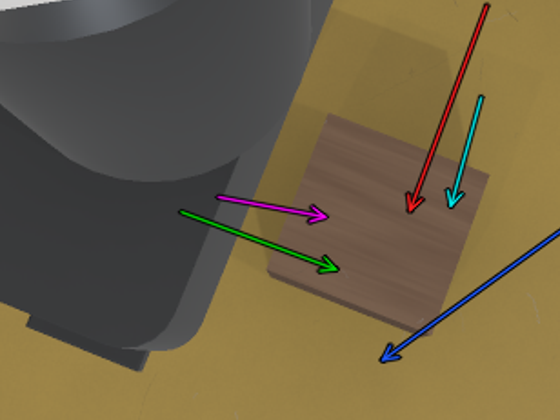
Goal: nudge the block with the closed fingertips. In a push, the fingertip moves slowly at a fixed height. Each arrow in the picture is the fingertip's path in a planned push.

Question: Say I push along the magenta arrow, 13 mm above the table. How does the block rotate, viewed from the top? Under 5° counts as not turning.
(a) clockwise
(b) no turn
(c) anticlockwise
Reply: b
